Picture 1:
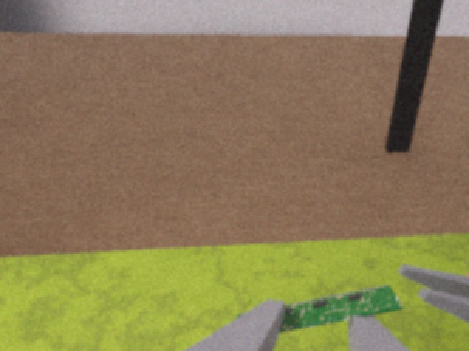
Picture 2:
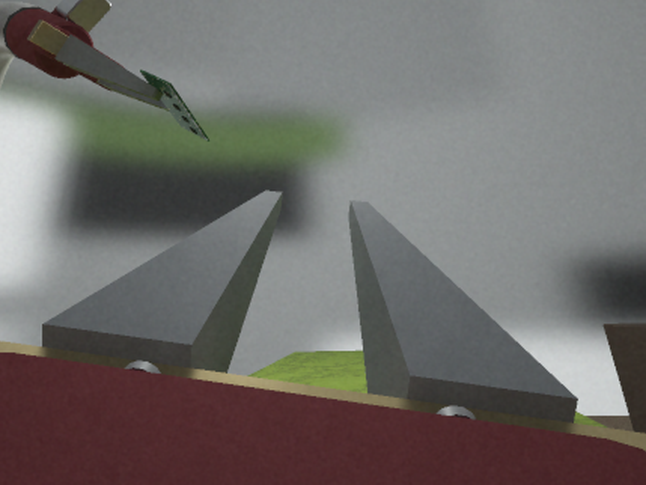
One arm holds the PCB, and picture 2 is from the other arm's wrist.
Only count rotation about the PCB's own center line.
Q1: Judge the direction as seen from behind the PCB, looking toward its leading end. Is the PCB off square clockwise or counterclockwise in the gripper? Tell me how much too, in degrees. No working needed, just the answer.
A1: 18.0 degrees counterclockwise
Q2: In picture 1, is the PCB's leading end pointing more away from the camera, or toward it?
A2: away
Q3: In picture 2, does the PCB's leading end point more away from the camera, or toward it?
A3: toward
